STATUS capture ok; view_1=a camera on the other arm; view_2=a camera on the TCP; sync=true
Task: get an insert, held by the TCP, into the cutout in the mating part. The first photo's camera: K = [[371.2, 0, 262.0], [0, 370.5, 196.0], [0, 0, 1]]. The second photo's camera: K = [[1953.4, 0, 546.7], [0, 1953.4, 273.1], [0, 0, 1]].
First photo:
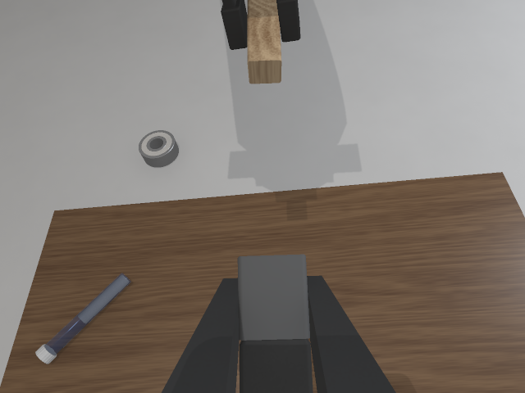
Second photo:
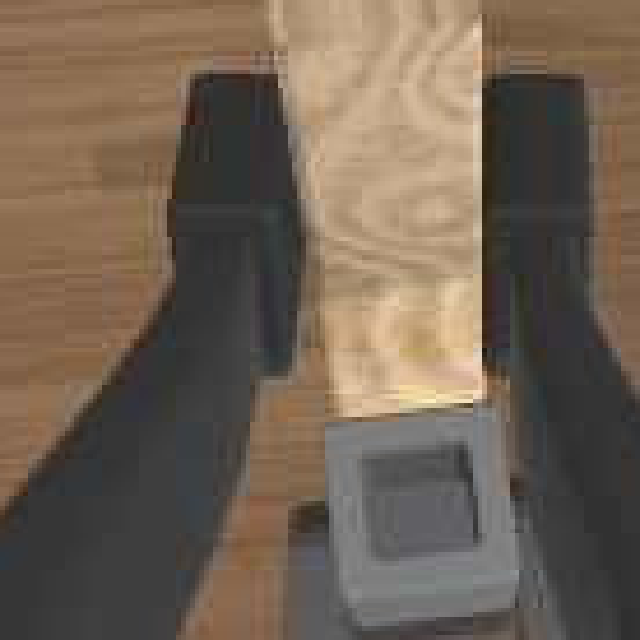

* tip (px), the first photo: [264, 72]
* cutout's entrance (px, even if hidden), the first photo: [271, 256]
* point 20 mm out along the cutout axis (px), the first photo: [269, 198]
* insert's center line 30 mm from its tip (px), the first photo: [263, 13]
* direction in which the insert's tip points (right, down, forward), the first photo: [0.02, 0.92, -0.38]
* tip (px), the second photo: [403, 342]
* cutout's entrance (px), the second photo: [419, 500]
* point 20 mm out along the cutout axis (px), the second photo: [416, 464]
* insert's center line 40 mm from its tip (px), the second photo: [377, 73]
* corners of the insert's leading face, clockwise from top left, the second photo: [321, 287], [466, 268], [487, 400], [337, 420]
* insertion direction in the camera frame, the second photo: [-0.05, 0.30, 0.95]
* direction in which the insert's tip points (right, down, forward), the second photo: [-0.02, 0.47, 0.88]
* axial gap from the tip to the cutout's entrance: 68.3 mm
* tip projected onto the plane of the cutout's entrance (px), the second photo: [417, 500]
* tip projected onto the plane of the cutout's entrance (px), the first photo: [271, 256]

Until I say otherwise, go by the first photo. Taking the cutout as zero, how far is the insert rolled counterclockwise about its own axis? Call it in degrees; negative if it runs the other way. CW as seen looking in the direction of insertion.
0

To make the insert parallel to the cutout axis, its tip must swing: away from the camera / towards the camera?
away

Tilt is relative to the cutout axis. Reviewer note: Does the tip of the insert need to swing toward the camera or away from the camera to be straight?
The tip needs to swing 11° away from the camera.

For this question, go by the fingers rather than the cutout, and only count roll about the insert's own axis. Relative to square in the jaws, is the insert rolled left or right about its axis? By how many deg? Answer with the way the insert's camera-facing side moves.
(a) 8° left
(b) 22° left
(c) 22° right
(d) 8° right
d
